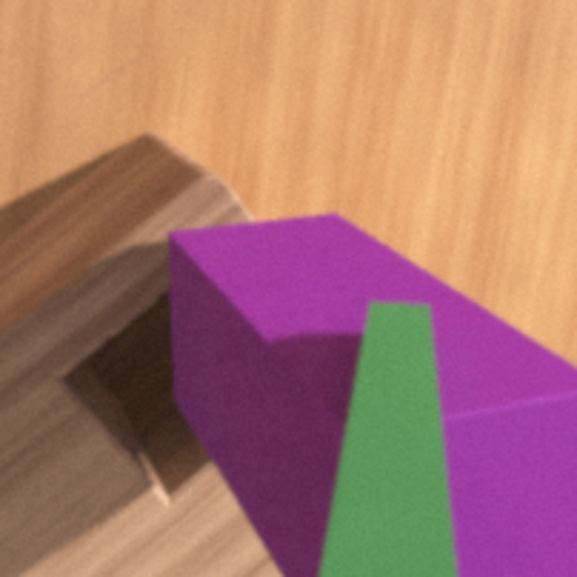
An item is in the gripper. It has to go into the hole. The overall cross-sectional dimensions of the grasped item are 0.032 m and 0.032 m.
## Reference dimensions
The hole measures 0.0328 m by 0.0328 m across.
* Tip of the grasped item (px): x=255, y=304
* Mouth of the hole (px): x=187, y=383
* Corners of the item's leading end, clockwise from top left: x=167, y=230, x=335, y=212, x=337, y=371, x=174, y=399
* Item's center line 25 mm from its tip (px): x=300, y=351
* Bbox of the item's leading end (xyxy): [167, 212, 337, 399]
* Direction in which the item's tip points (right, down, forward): [-0.38, -0.19, 0.90]
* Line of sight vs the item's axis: 25°
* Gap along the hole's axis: 2.8 mm
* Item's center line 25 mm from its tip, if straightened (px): x=301, y=349
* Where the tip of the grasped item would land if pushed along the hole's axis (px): x=251, y=300
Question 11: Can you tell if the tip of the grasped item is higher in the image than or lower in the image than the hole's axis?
Higher
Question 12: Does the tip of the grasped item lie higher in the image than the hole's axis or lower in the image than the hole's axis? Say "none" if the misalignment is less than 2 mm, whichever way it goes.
Higher
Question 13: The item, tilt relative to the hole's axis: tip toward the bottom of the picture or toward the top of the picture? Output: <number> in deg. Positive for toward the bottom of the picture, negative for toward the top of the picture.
-1
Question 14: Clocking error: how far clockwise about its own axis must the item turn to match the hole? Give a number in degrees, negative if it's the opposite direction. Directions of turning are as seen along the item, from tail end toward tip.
-34
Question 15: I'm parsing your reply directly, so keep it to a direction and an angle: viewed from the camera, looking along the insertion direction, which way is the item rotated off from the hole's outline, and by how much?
clockwise 34°
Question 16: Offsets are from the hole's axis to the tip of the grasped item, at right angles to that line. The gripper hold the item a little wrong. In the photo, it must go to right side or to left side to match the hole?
Left side
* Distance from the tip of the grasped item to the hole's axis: 19.4 mm
